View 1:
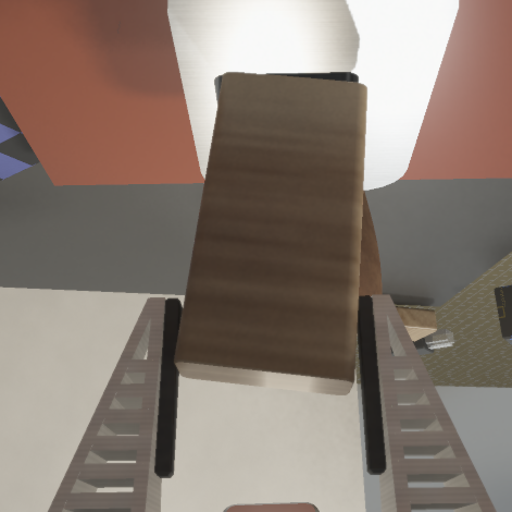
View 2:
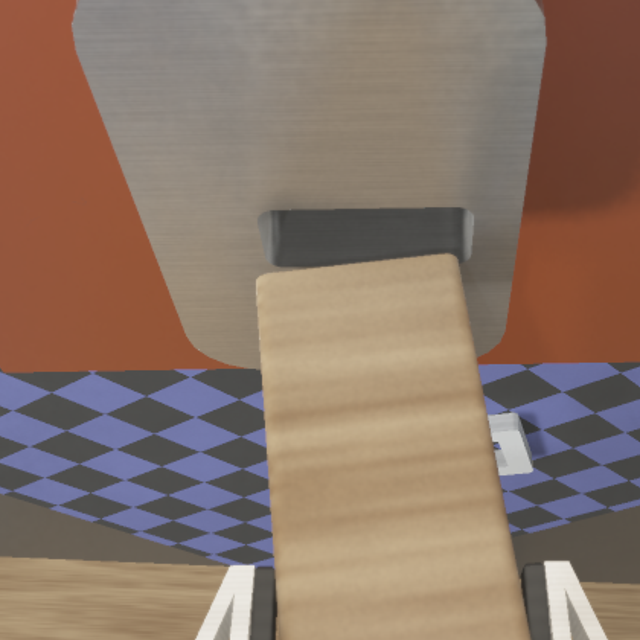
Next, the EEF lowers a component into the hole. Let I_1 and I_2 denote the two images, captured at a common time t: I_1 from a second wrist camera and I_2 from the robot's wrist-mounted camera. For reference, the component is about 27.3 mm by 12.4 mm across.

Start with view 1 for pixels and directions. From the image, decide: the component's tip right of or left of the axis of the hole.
right

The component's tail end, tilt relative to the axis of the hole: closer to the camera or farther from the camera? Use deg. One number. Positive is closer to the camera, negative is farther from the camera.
0

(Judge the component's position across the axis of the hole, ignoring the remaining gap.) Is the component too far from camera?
No

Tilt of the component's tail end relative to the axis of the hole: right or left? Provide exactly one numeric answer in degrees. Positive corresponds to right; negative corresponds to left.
-7

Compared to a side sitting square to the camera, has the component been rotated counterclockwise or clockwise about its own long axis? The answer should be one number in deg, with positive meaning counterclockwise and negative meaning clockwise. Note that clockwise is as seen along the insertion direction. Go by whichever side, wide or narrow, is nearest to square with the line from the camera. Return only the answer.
2

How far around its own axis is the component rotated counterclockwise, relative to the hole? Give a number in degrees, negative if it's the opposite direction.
-1

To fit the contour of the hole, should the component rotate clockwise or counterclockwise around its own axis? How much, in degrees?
1° counterclockwise
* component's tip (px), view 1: (294, 93)
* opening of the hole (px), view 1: (286, 91)
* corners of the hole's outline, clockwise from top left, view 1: (212, 74), (360, 71), (354, 108), (218, 110)
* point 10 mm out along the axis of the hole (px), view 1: (287, 135)
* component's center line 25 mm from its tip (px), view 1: (281, 215)
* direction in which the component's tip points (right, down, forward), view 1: [0.11, -0.84, 0.53]
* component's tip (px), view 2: (358, 286)
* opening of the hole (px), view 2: (367, 238)
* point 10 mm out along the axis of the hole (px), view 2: (366, 301)
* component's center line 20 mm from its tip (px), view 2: (375, 418)
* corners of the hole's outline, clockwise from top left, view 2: (254, 210), (474, 206), (470, 264), (267, 267)
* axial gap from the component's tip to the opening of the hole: 4.1 mm
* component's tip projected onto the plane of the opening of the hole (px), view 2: (358, 261)
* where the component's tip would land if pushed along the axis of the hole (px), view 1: (293, 75)
